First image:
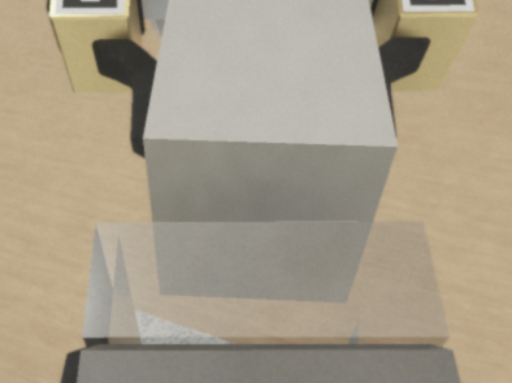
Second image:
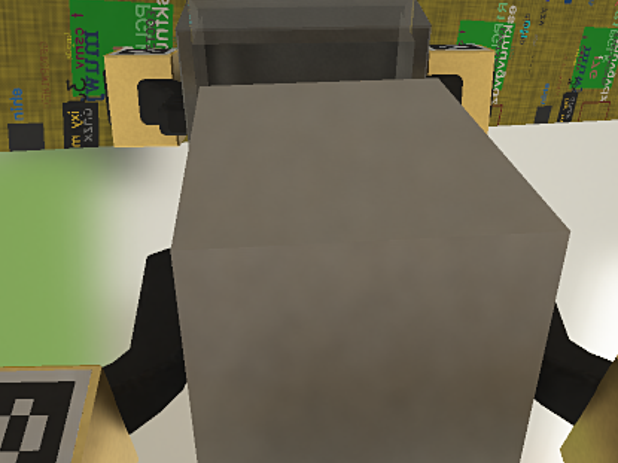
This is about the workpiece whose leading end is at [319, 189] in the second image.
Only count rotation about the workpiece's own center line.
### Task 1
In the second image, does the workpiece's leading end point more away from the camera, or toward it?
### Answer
Away

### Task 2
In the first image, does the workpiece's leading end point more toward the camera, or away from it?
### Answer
Toward
